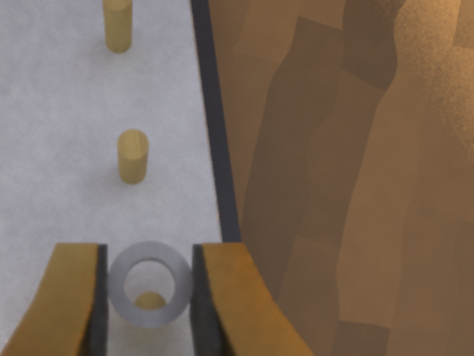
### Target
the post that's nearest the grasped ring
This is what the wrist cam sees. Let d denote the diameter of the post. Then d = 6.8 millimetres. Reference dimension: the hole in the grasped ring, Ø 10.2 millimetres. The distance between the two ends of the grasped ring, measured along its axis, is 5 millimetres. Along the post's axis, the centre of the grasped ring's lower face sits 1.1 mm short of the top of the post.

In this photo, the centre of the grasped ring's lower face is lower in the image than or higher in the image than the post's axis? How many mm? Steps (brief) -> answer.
Lower end at (149, 286), post at (150, 308)
Gap along the axis ≈ 1.1 mm
Pushed straight on, it lands at (149, 286)
Its miss has a component of 21.7 px toward the top of the picture
Scale that way ≈ 4.98 px/mm
Offset = 21.7 / 4.98 = 4.4 mm
Answer: higher, 4.4 mm
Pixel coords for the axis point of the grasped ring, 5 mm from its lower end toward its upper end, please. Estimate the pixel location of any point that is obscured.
(150, 283)
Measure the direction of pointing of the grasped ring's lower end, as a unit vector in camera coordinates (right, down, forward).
[-0.01, 0.21, 0.98]
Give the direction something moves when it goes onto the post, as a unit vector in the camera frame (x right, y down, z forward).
[-0.01, 0.21, 0.98]
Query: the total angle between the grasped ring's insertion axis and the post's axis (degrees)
0°
